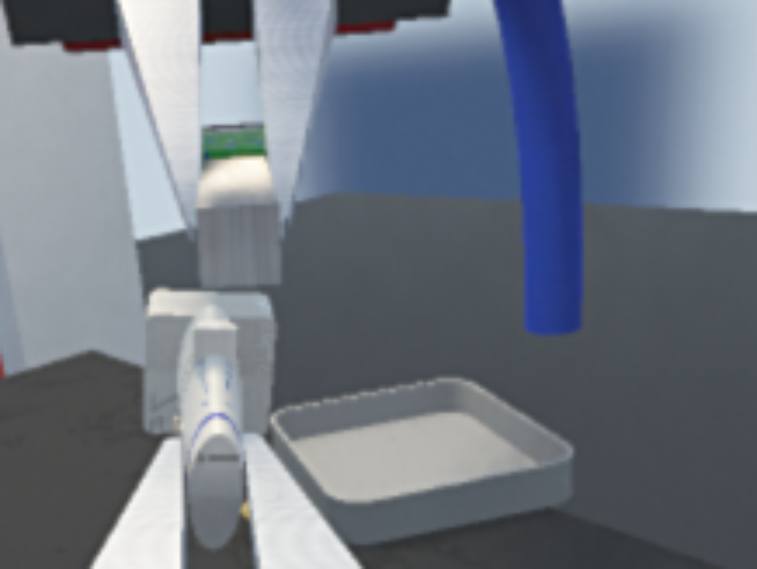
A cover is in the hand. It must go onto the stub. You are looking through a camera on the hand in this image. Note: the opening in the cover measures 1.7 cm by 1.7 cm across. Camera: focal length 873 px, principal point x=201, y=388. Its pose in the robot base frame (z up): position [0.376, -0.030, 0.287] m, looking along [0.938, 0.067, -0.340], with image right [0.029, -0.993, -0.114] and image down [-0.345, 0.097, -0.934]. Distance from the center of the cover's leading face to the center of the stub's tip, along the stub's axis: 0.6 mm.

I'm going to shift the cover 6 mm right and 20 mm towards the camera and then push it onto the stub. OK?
No. Swing the cover's rear end 2.3° left, pivoting on its leading end. Roll it 5.9° counterclockwise, as seen from its rear end. Then make that move, and push it straight on.

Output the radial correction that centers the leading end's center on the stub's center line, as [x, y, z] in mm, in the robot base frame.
[-0.7, -8.5, 19.6]

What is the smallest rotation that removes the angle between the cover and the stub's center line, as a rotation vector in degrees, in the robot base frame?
[0, 0, -2]

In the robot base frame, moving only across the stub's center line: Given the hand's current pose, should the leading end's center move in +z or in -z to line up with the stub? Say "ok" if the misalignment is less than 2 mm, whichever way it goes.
+z

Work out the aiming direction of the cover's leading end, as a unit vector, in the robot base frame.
[1.00, 0.04, 0.04]

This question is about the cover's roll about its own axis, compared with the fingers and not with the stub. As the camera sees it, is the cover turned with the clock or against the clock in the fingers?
with

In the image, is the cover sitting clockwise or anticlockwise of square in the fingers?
clockwise

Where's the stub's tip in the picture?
x=239, y=246

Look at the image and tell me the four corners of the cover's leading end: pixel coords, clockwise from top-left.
x=149, y=289, x=269, y=293, x=261, y=403, x=147, y=399

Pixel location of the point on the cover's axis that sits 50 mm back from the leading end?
x=213, y=461

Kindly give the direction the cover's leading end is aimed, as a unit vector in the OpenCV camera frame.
[-0.02, -0.38, 0.93]

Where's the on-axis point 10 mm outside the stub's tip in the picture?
x=240, y=259

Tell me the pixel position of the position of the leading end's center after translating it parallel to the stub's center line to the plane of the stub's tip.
x=206, y=346

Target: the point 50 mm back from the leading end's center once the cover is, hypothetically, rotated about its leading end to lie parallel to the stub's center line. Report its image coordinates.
x=200, y=461

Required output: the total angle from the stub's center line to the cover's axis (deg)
2.3°

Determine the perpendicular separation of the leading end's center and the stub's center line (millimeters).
21 mm
